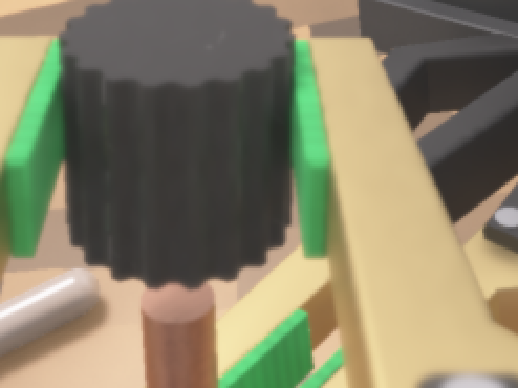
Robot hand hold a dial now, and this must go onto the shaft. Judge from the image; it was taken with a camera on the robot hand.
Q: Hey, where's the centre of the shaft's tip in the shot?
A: (177, 298)
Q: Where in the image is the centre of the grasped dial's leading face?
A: (179, 216)
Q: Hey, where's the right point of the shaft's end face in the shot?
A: (214, 295)
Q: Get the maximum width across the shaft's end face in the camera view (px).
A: 75 px
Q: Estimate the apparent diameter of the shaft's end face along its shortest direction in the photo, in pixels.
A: 48 px
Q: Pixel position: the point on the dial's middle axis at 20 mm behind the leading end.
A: (177, 53)
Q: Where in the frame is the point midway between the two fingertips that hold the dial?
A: (181, 78)
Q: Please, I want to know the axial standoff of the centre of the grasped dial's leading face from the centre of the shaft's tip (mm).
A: 12.6 mm
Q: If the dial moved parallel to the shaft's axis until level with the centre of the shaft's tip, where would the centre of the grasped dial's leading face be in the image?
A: (184, 313)
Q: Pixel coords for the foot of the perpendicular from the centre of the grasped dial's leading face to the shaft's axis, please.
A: (172, 202)
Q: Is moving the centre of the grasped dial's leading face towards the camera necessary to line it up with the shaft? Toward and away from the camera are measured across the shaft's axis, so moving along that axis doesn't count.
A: No
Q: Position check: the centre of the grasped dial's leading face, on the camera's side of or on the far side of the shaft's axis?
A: Camera's side
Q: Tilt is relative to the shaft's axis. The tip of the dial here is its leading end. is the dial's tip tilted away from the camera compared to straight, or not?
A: yes
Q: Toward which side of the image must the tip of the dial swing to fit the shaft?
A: Right
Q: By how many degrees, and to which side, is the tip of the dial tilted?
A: 2° to the left
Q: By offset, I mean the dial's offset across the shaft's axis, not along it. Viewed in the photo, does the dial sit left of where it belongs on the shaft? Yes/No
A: No
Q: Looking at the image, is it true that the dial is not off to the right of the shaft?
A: No
